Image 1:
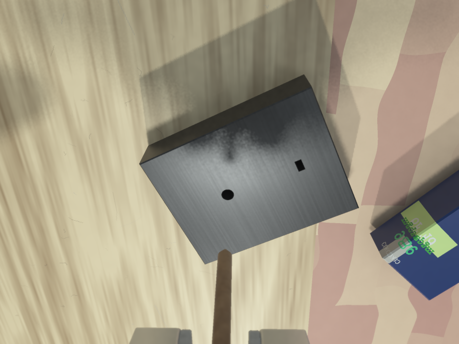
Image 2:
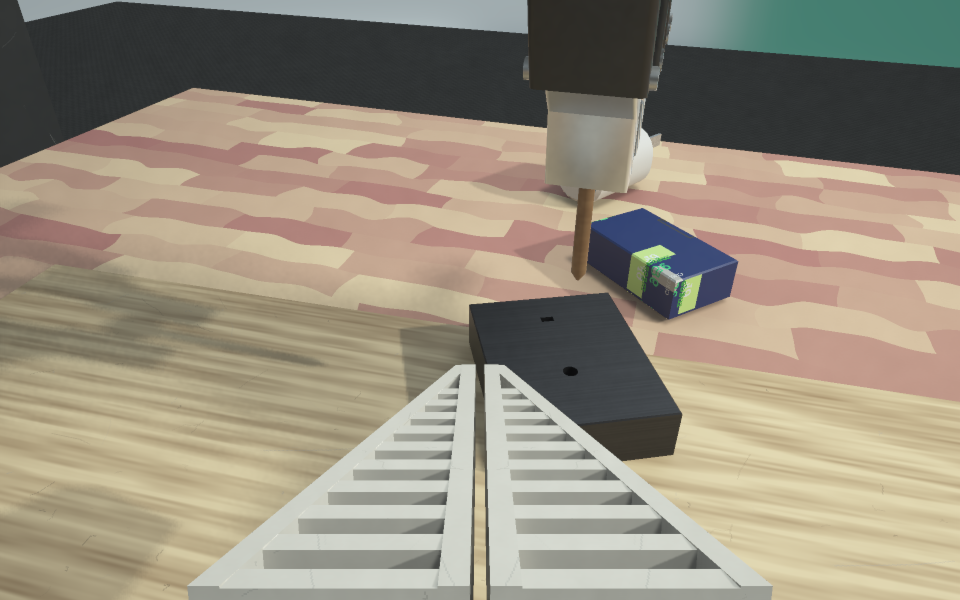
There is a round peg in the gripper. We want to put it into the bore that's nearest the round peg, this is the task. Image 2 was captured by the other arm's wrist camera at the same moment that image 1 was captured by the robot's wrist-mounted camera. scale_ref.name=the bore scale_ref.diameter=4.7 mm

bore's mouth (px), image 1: (227, 194)
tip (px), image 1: (225, 250)
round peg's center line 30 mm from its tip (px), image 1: (221, 335)
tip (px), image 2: (577, 279)
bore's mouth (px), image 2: (570, 371)
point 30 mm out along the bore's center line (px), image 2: (579, 288)
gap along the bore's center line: 32.9 mm
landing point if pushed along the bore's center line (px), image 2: (568, 371)
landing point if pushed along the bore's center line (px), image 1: (227, 193)
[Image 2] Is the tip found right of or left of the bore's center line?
left
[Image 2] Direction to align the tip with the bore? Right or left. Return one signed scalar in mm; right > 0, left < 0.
0.7
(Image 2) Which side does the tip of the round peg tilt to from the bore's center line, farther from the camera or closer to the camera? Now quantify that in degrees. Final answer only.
0.0°
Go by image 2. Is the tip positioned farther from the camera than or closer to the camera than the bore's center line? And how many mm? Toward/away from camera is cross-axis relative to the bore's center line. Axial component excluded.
0.0 mm
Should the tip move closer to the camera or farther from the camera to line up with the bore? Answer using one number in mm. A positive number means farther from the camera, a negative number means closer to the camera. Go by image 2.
0.0
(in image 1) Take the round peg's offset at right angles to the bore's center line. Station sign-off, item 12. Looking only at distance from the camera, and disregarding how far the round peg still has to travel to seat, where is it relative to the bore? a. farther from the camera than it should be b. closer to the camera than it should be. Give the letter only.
b
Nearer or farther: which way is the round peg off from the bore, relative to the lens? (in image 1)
Nearer
